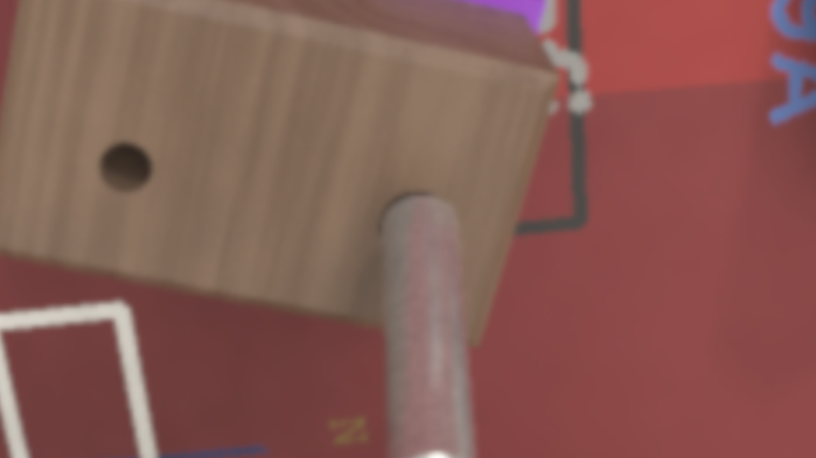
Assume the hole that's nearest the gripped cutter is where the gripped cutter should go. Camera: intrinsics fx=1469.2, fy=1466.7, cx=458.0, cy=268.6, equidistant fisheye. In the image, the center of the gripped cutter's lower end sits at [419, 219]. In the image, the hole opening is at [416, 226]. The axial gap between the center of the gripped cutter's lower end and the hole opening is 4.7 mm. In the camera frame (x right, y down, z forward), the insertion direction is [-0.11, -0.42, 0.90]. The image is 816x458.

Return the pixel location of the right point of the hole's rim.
[453, 218]
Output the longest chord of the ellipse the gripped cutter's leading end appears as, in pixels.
60
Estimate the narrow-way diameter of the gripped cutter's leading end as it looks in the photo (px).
45
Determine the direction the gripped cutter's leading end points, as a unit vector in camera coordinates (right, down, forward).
[-0.05, -0.68, 0.74]
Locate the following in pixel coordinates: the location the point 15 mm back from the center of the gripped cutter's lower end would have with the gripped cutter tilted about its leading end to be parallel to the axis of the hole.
[434, 283]
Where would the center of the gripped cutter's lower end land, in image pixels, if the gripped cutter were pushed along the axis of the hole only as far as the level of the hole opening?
[416, 202]
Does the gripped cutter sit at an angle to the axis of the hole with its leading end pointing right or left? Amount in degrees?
6° right
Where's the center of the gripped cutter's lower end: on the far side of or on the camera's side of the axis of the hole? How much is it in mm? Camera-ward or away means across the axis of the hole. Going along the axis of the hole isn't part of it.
2.7 mm to the camera's side
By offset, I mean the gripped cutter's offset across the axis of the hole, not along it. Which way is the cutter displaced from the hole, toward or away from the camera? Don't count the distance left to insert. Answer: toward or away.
toward
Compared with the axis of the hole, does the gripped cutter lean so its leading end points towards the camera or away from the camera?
Towards
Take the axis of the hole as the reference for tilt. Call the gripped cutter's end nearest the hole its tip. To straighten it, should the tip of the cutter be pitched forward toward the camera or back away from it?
The tip should be pitched back away from the camera.
